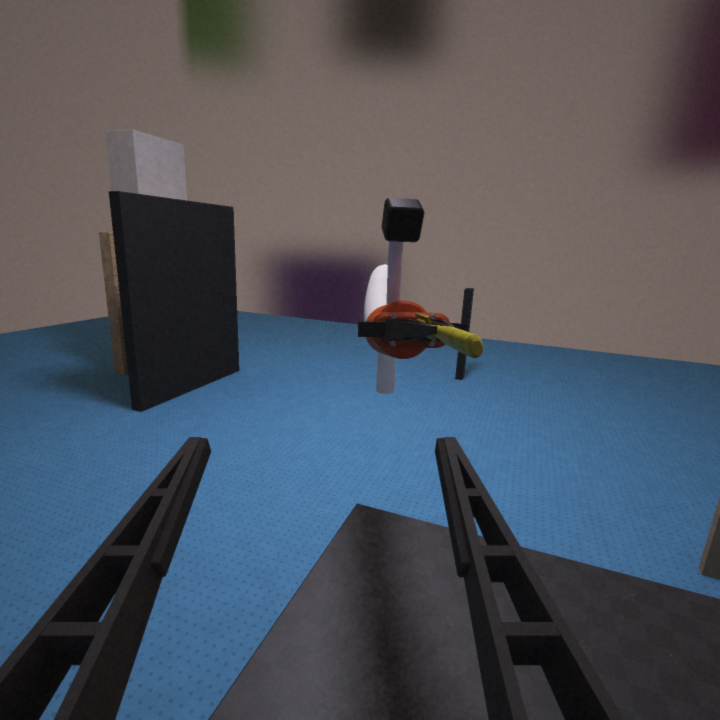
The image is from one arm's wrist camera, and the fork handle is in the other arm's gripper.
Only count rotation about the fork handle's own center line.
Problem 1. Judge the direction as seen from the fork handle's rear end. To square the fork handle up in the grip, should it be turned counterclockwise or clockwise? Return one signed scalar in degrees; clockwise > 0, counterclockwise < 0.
-20.8
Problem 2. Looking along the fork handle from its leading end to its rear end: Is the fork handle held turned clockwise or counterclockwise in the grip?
counterclockwise
